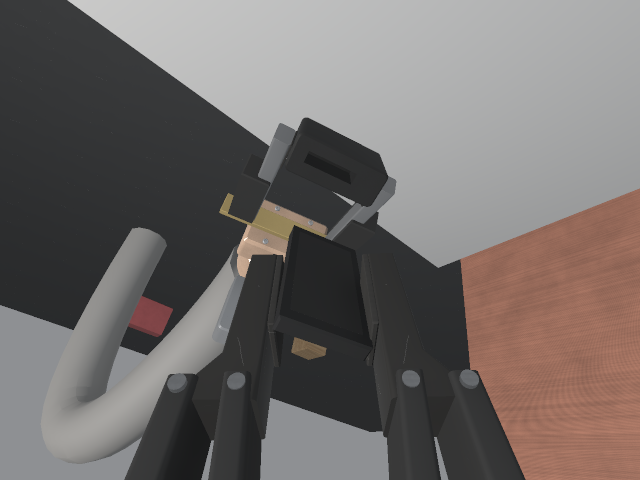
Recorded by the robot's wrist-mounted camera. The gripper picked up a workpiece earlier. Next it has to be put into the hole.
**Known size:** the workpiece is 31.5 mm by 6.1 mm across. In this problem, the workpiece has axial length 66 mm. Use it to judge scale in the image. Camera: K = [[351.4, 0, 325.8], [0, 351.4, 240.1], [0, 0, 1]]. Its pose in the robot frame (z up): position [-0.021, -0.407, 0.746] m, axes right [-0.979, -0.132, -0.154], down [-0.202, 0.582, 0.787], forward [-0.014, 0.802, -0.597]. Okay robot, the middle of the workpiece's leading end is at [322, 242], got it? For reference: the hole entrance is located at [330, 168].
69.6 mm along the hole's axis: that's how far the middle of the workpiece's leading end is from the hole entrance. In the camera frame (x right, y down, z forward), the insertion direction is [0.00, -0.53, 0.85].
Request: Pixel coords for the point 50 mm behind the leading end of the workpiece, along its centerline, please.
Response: [323, 308]
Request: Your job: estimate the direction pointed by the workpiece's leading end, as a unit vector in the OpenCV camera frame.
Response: [-0.01, -0.45, 0.89]
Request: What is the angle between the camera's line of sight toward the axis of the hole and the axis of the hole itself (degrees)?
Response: 20°
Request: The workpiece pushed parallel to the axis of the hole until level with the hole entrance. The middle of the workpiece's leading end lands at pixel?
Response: [323, 184]
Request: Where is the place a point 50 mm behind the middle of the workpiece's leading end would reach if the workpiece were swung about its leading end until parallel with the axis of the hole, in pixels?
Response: [320, 318]
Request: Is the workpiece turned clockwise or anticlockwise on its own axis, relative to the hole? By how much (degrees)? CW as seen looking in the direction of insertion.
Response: anticlockwise, 1°
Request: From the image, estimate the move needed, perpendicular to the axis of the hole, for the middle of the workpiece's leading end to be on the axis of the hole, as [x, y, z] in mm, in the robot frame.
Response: [-2.2, -10.5, -4.4]
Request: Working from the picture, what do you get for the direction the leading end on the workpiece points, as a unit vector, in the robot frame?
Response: [0.09, 0.46, -0.89]
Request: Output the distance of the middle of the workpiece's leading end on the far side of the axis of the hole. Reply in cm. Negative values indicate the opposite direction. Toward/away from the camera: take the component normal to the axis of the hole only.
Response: 1.1
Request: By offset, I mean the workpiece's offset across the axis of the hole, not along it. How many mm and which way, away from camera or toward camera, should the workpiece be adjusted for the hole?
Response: 11 mm toward the camera.
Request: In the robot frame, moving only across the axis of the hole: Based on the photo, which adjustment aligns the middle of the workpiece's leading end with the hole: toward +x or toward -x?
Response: -x
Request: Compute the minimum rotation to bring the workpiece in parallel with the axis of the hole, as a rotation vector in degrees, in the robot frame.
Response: [-5, 0, 0]
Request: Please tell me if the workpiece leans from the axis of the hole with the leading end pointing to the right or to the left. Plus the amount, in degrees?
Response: left, 1°
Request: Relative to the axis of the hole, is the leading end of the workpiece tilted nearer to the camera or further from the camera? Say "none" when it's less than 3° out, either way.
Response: further
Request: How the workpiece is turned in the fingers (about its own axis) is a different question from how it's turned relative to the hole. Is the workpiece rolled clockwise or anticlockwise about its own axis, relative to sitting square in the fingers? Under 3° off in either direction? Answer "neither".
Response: clockwise
